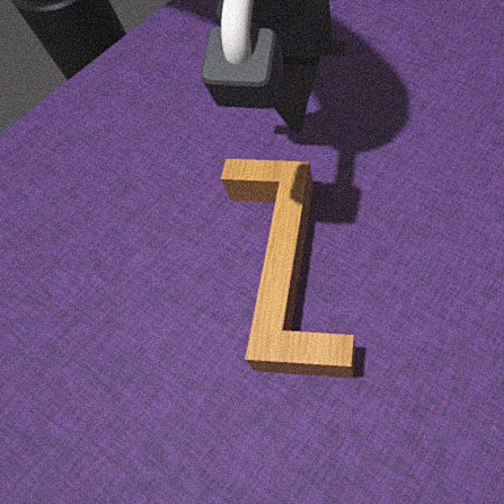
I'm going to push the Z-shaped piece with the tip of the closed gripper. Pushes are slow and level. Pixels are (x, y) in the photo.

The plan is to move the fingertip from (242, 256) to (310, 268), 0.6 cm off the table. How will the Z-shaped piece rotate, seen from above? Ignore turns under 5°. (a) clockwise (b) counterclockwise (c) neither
c

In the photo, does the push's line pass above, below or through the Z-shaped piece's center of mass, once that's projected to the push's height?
Through it

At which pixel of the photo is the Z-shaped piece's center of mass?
(284, 259)

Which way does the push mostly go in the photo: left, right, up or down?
right
